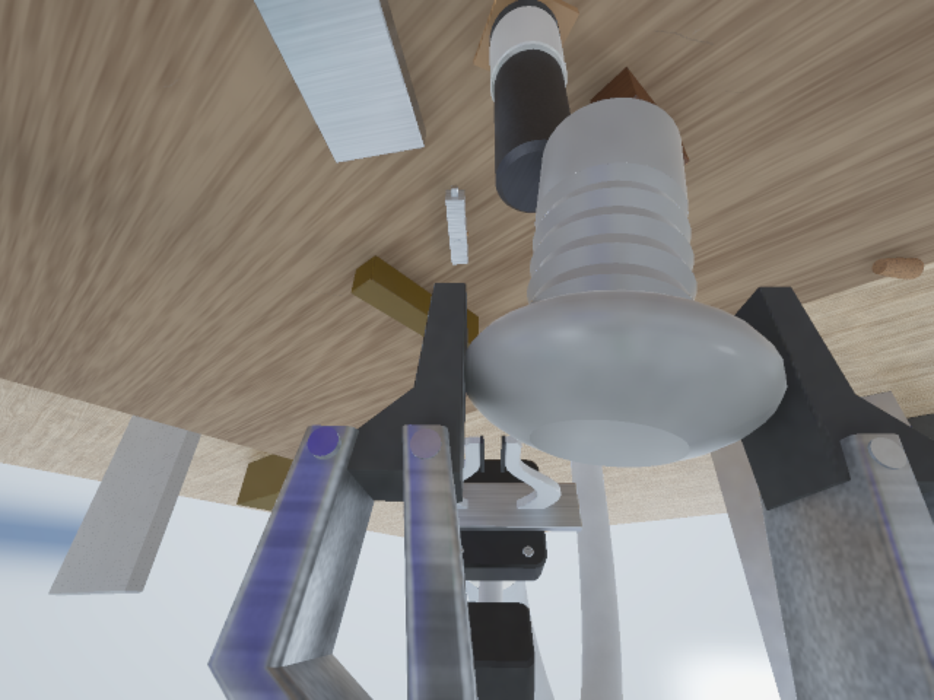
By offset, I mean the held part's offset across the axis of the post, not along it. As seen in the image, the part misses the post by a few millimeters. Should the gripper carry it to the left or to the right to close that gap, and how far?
To the left, 19.6 mm
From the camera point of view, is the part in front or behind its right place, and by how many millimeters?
In front, 3.0 mm
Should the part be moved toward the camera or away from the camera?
away from the camera
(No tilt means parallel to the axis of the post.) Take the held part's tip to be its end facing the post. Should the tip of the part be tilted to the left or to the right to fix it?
The tip should be tilted to the left.
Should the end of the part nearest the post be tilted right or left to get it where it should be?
left
